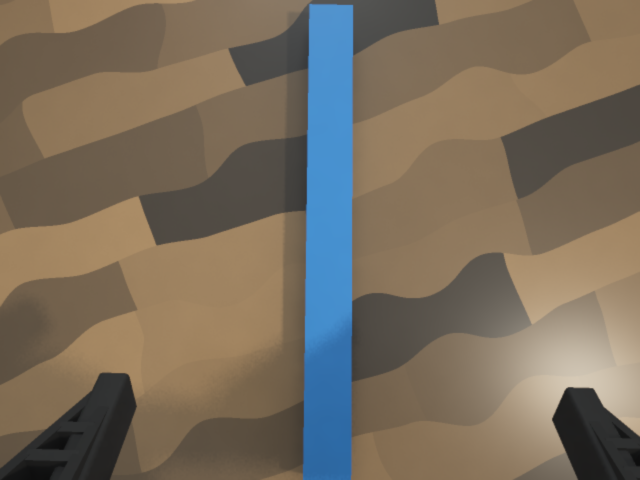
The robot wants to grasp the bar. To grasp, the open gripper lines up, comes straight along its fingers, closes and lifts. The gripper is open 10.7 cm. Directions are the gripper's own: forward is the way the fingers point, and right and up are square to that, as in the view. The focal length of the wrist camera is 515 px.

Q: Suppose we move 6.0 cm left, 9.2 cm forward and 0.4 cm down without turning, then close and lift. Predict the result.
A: A finger hits the bar on the way in.

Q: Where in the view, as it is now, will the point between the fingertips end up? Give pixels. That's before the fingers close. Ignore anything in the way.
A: (190, 215)
